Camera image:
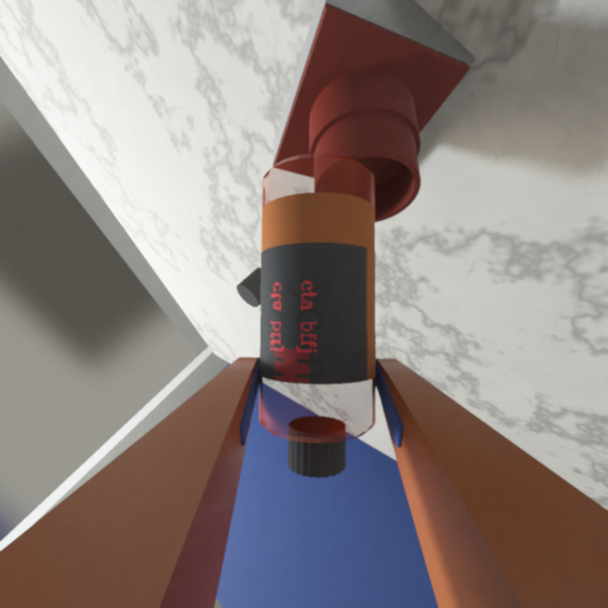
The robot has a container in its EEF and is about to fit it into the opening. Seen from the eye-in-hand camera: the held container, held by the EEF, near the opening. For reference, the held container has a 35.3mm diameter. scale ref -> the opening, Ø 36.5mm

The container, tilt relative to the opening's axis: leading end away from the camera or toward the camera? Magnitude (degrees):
toward, 19°
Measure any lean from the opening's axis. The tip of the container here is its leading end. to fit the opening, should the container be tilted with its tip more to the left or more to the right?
left
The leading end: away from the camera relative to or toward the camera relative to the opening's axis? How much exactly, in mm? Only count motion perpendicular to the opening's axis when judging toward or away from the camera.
toward, 23.8 mm
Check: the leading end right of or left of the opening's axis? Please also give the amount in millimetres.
left, 16.6 mm
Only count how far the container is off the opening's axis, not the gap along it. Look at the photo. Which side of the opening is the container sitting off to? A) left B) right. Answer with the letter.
A
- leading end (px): (318, 178)
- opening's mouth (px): (366, 193)
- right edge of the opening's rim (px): (414, 188)
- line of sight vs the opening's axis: 50°
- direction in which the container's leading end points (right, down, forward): [0.01, -1.00, 0.05]
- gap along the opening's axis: 12.4 mm
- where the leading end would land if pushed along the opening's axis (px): (317, 149)
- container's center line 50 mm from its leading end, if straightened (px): (319, 328)
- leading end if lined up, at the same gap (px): (368, 219)
